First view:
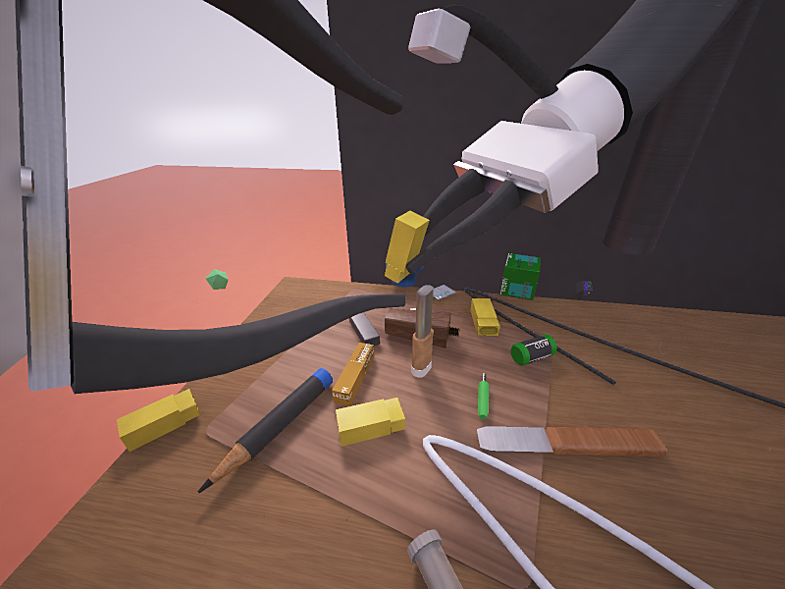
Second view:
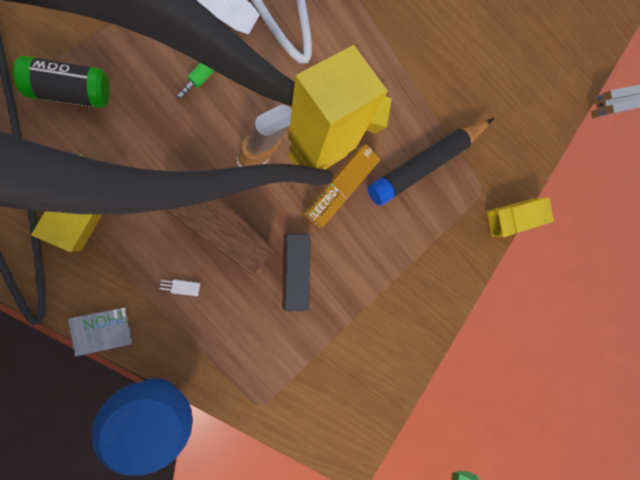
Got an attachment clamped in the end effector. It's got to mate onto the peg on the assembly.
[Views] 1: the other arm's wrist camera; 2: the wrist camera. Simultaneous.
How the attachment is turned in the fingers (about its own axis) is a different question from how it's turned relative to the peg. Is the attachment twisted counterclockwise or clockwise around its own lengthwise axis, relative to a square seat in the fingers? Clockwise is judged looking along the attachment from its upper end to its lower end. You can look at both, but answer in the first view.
counterclockwise

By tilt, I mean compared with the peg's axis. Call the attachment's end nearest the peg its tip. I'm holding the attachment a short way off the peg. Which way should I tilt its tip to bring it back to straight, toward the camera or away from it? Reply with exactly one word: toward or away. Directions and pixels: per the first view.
toward

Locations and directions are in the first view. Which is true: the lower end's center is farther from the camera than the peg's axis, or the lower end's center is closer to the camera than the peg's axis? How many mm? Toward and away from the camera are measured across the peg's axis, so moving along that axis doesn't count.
6.9 mm farther

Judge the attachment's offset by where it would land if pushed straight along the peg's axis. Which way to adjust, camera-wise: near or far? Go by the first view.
Near.

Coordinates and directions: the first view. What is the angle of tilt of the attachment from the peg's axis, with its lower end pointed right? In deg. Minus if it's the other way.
-13

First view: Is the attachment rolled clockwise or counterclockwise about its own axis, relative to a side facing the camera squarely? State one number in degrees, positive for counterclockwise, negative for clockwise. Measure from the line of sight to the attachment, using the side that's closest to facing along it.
-23
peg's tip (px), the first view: [425, 290]
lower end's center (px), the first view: [397, 274]
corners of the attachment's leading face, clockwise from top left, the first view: [383, 275], [398, 265], [411, 272], [397, 283]
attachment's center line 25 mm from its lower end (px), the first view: [404, 249]
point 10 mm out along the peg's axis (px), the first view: [425, 280]
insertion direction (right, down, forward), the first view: [0.01, 0.85, 0.53]
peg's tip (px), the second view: [274, 120]
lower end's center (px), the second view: [318, 155]
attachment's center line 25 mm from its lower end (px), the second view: [327, 128]
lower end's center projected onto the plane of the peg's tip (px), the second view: [311, 160]
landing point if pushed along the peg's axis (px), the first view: [397, 285]

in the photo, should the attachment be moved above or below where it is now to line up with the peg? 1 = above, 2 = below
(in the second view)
1

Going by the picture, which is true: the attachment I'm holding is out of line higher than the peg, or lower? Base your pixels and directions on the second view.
lower
